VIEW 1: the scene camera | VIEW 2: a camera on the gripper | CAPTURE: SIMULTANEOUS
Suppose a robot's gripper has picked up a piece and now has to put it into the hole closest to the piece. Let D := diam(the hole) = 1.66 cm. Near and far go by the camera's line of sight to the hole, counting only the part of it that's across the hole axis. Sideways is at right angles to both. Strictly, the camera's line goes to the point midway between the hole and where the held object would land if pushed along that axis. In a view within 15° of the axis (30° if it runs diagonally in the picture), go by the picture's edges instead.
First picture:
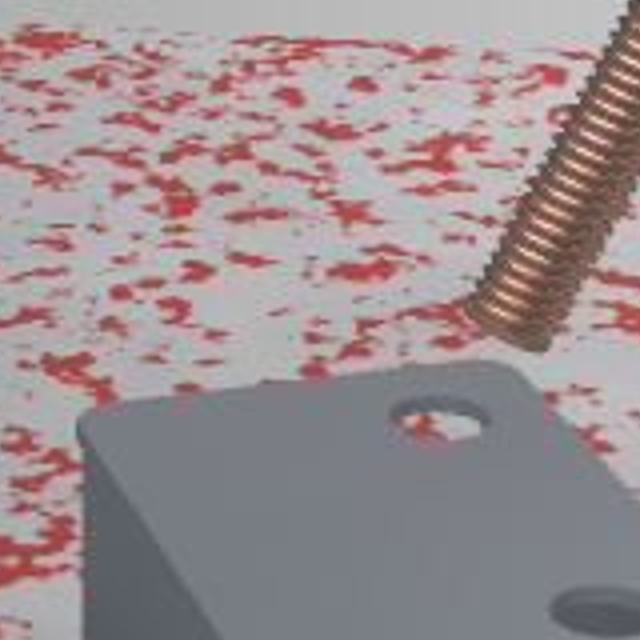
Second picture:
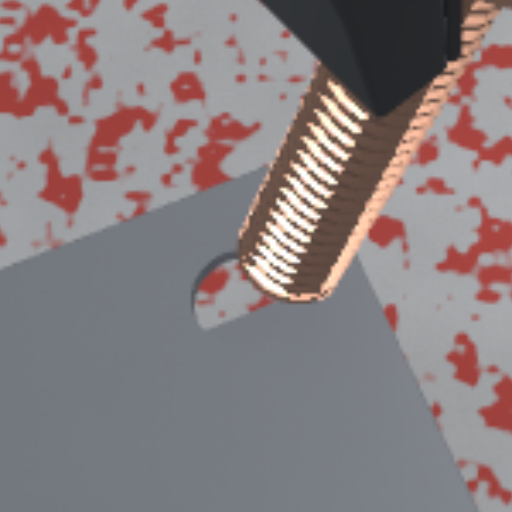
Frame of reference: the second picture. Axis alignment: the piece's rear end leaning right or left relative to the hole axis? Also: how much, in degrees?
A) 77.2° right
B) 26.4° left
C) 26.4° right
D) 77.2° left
C

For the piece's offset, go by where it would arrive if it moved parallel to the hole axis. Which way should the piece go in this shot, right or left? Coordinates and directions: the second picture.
It should go left.

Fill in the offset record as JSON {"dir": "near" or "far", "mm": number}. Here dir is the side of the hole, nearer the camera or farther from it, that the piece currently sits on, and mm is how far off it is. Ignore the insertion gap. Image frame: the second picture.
{"dir": "near", "mm": 5.4}
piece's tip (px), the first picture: [503, 330]
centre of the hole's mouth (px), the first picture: [439, 417]
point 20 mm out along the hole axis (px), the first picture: [445, 302]
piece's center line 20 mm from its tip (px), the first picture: [564, 218]
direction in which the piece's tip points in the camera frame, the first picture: [-0.42, 0.82, 0.38]
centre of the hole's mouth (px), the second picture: [243, 296]
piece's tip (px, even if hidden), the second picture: [287, 261]
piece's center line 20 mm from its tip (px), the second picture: [330, 180]
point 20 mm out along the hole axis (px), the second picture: [218, 238]
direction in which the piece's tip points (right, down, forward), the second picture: [-0.44, 0.43, 0.78]
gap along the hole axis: 16.7 mm
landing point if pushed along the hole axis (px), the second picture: [302, 307]
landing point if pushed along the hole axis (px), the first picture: [498, 426]
